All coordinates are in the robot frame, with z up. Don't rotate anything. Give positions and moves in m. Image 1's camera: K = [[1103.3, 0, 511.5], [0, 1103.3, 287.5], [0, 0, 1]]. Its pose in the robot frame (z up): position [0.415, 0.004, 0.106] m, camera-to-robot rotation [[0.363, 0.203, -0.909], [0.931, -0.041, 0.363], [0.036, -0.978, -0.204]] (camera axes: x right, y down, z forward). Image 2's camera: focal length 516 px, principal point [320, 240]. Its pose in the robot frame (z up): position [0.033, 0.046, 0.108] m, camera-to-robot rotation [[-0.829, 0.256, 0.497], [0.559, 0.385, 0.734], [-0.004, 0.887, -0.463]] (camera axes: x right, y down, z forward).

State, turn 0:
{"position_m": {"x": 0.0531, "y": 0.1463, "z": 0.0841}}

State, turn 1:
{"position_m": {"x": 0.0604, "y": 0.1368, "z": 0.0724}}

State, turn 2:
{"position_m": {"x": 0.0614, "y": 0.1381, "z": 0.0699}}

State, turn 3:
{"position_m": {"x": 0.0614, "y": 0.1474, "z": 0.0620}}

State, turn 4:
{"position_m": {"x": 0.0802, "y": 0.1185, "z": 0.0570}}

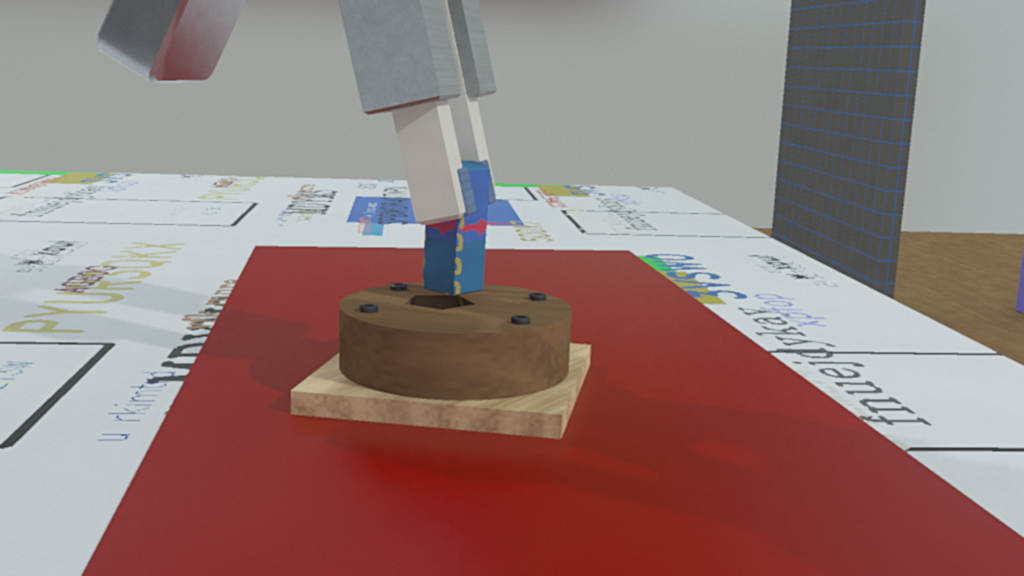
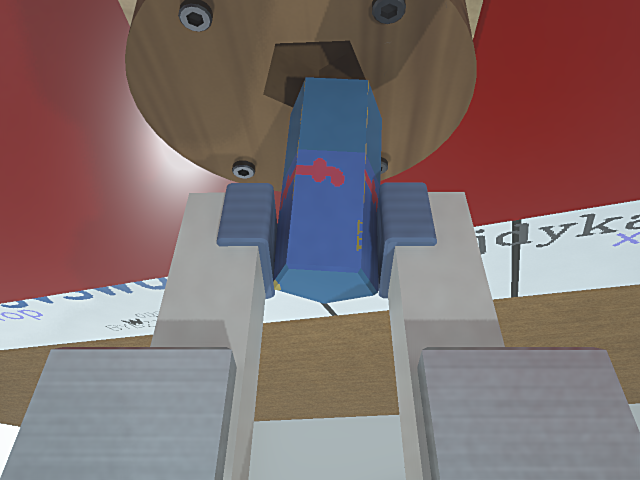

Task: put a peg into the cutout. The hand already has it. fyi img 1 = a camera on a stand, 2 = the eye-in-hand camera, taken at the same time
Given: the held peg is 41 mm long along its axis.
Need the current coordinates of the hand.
{"x": 0.0802, "y": 0.1185, "z": 0.0570}
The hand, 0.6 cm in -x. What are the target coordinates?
{"x": 0.0742, "y": 0.1185, "z": 0.0570}
